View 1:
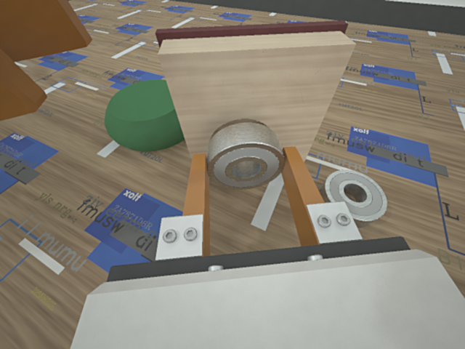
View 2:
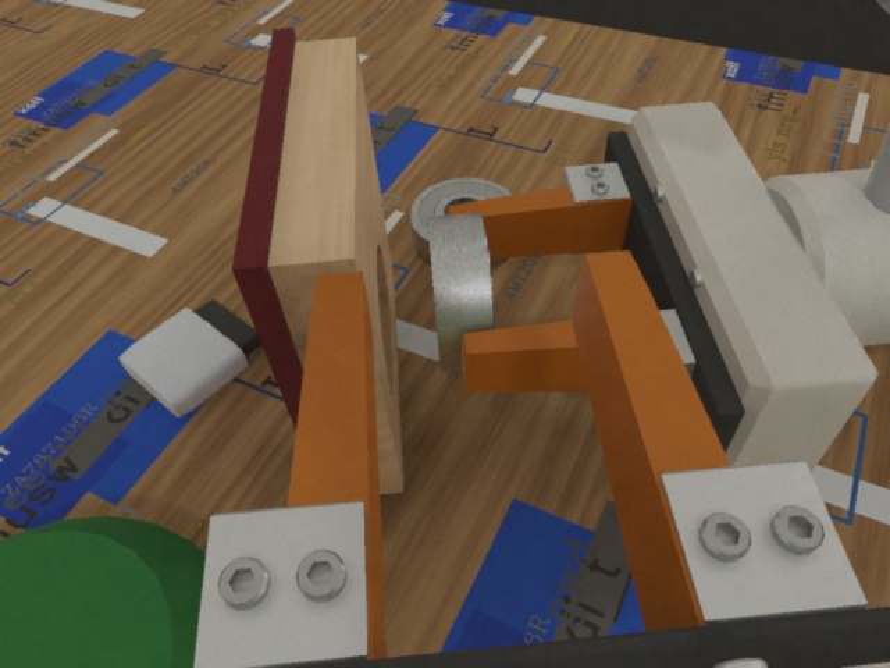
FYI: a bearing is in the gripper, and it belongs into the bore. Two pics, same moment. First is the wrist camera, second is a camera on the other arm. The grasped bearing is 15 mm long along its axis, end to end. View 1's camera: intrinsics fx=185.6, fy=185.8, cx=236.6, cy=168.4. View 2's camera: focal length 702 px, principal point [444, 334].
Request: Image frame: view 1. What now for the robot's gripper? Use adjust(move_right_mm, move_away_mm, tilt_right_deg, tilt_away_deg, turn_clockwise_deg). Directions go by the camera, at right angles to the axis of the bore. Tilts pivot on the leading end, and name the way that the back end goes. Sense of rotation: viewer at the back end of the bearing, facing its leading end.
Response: adjust(-0.5, 10.1, 0, -1, 0)
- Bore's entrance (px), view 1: [241, 145]
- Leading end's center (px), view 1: [243, 151]
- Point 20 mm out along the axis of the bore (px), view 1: [245, 167]
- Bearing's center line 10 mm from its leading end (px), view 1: [245, 163]
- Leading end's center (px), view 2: [434, 295]
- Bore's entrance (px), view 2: [387, 322]
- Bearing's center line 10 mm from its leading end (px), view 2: [469, 292]
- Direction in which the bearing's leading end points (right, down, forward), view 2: [-1.00, 0.09, -0.01]
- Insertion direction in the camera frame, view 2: [-1.00, 0.10, -0.01]
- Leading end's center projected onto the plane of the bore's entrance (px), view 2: [382, 300]
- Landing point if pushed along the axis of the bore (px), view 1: [240, 134]
